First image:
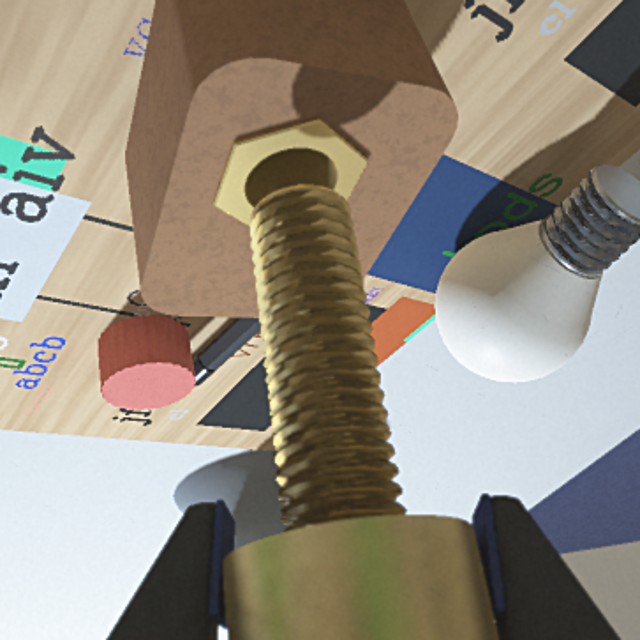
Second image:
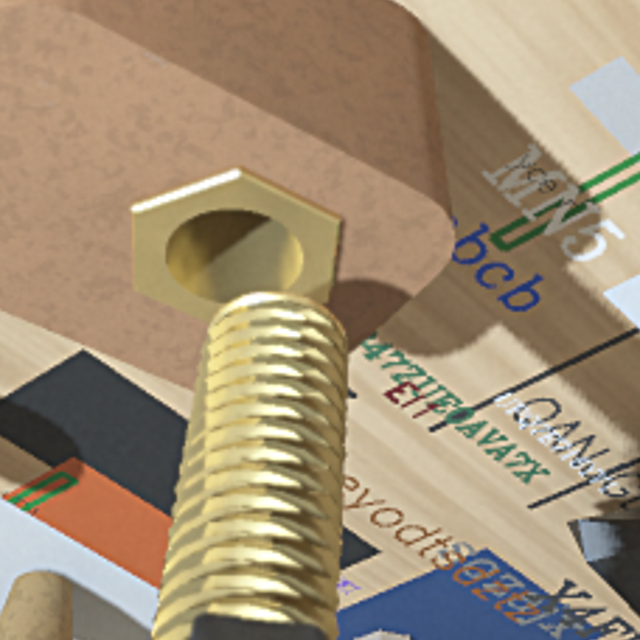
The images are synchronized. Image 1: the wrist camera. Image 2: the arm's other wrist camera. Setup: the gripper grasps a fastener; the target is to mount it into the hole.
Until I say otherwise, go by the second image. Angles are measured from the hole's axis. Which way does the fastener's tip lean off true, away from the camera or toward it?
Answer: Away
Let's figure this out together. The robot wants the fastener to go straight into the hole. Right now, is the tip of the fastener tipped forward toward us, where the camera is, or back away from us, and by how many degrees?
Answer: Back away from us, 6 degrees.
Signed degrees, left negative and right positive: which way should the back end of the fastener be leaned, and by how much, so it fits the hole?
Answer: +3°
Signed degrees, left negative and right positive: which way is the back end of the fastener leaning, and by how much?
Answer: -3°
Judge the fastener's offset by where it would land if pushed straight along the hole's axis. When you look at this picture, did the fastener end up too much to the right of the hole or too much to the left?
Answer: right
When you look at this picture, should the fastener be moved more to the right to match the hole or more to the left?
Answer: left
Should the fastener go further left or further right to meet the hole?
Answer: left
